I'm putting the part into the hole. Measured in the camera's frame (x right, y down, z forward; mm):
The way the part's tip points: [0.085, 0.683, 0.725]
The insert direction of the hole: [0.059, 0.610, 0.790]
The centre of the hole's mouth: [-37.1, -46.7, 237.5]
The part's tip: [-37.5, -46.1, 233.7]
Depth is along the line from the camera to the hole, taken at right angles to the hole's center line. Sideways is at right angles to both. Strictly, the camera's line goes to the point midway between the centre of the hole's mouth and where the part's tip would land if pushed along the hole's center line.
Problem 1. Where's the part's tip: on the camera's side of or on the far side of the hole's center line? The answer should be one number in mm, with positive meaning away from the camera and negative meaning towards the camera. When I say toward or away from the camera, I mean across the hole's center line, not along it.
-2.7
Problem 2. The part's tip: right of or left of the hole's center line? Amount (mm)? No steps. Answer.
0.9 mm left
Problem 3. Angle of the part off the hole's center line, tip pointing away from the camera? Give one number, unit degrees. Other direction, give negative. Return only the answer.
-5.8
